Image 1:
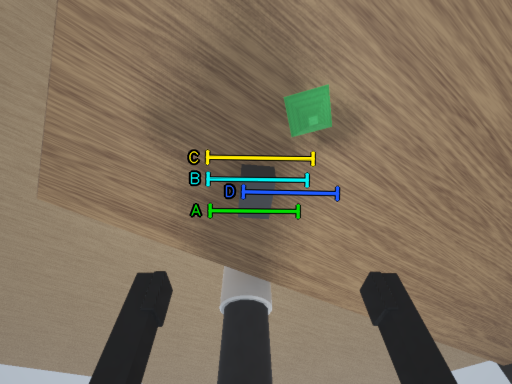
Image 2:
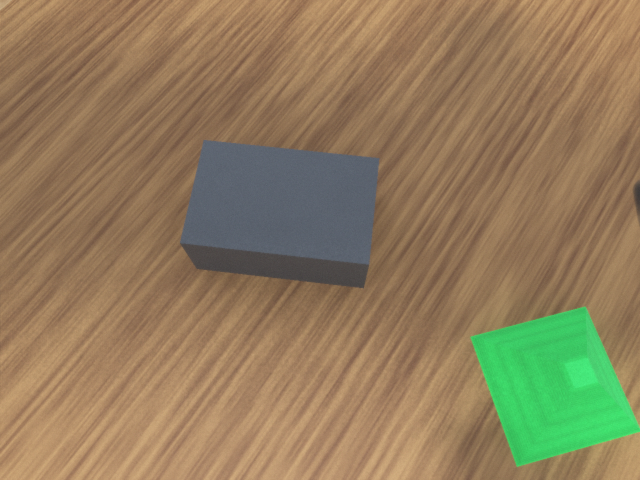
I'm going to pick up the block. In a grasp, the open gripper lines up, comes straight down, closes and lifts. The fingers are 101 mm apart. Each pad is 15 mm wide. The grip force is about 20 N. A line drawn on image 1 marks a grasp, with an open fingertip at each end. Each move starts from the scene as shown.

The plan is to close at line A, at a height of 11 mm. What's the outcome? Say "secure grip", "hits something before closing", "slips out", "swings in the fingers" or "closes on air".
secure grip

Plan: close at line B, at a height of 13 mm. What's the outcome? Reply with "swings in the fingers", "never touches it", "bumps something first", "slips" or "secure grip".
secure grip
